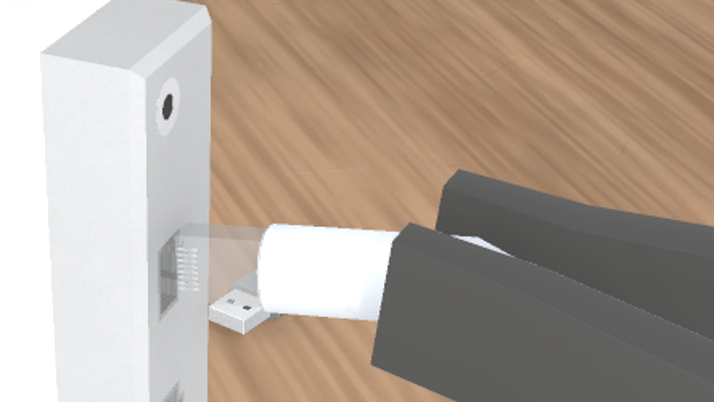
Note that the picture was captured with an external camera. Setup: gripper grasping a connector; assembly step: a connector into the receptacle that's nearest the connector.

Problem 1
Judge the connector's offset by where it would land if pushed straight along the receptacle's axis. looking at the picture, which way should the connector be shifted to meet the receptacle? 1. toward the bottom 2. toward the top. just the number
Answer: 1
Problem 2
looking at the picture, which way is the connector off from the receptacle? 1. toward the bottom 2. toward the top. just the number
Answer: 2
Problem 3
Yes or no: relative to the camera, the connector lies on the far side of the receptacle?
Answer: No
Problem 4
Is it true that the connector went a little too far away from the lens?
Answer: No
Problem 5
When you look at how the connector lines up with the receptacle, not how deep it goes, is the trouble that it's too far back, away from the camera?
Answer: No
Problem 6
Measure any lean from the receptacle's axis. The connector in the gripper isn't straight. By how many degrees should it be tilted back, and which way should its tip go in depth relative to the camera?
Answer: 2°, tip away from the camera
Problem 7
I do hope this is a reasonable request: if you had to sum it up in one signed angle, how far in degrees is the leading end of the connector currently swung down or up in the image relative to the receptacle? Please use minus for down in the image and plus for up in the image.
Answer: -8°
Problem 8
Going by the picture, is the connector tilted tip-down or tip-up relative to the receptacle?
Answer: tip-down
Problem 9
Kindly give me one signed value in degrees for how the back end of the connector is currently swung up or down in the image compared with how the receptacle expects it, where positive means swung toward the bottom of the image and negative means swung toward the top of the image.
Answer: -8°
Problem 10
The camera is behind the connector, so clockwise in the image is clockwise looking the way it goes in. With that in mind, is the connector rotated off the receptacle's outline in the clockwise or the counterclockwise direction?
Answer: It's rotated off in the clockwise direction.
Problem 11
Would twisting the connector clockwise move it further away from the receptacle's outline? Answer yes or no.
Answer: Yes
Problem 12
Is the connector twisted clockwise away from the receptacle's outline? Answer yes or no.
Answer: Yes
